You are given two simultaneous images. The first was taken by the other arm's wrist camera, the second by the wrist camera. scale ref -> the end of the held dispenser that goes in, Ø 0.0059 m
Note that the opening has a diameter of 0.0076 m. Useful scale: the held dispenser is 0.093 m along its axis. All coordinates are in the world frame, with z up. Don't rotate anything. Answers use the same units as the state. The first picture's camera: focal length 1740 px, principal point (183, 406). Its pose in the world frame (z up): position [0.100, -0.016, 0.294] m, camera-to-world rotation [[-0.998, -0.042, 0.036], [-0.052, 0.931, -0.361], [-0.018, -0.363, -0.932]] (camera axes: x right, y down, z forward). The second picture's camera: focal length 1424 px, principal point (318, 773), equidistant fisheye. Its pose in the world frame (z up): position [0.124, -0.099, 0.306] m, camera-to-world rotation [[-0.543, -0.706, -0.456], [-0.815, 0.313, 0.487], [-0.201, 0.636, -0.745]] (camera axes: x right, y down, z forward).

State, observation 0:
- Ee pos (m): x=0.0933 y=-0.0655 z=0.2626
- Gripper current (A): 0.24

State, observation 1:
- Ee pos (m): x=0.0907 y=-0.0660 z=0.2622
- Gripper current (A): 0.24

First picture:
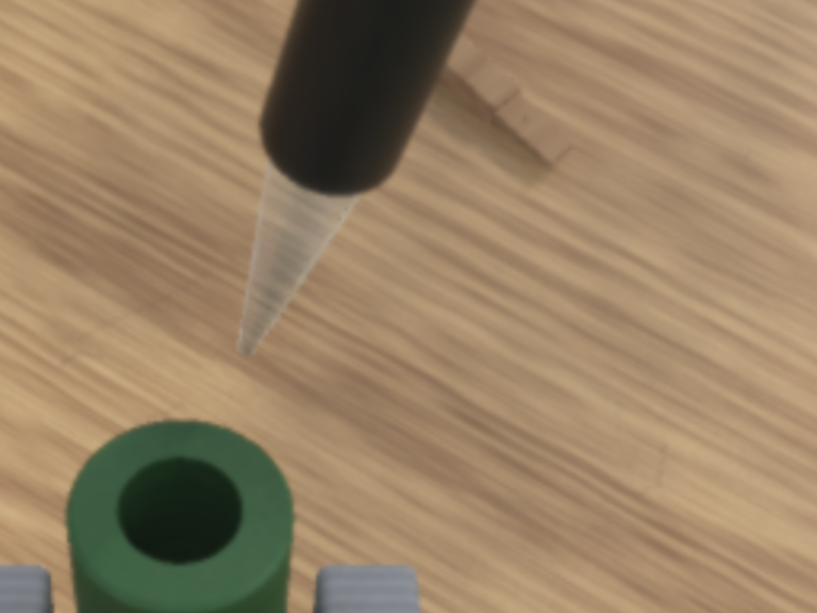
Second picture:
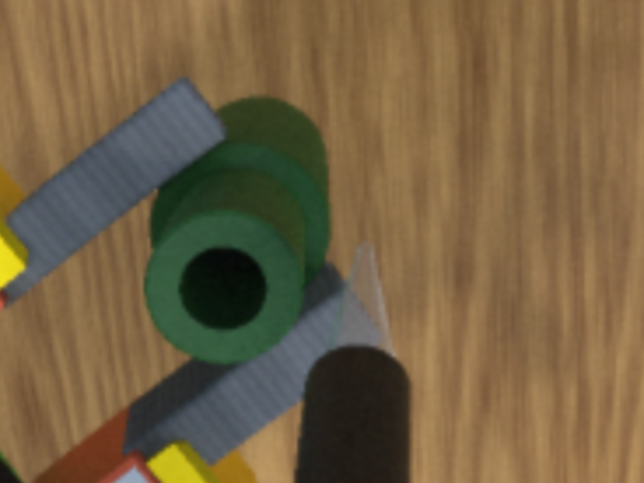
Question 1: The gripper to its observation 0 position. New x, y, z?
x=0.0933 y=-0.0655 z=0.2626

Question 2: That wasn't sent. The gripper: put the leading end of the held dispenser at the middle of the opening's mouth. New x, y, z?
x=0.0943 y=-0.0541 z=0.2649

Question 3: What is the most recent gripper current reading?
0.24 A
